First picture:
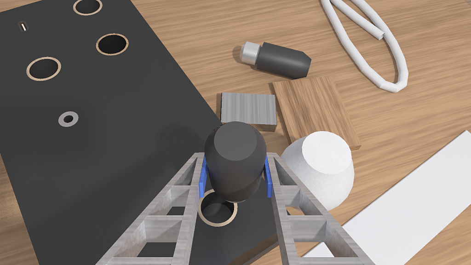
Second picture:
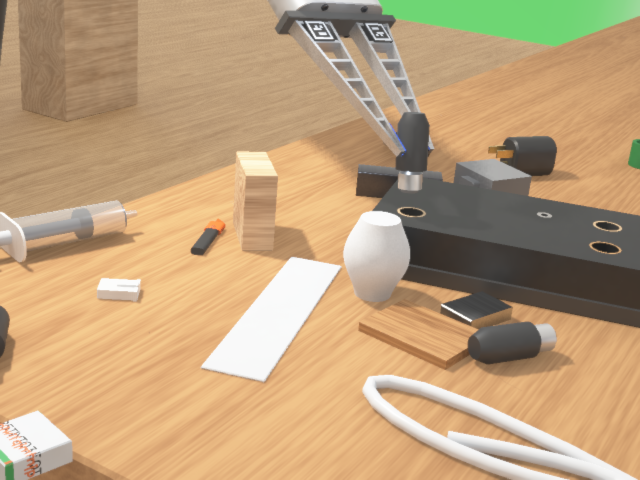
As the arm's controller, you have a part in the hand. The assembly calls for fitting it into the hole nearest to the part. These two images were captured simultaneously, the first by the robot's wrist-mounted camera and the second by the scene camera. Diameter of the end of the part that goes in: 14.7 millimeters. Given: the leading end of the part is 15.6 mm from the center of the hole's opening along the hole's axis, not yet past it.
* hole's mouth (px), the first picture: (217, 207)
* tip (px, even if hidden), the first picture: (235, 187)
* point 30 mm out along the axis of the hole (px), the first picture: (219, 177)
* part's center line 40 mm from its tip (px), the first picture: (235, 151)
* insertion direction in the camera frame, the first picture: [-0.07, 0.55, 0.83]
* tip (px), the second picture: (409, 191)
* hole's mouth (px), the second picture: (411, 212)
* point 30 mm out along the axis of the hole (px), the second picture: (417, 166)
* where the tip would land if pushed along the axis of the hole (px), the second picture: (406, 215)
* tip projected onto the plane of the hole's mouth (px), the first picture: (233, 201)
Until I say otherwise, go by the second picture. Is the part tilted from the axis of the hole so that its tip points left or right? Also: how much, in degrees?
right, 4°
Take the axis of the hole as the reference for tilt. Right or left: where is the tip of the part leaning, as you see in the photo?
right
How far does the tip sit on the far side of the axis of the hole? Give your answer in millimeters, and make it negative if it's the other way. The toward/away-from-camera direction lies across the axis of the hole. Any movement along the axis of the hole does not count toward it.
-7
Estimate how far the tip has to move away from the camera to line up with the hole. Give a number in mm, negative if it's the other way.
7
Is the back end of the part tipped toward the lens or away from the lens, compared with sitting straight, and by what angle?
Away from the lens, 9°
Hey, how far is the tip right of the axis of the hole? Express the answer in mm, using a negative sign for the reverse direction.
-3
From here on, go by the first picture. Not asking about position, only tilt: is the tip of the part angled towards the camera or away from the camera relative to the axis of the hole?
away
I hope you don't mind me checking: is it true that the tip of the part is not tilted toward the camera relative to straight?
Yes
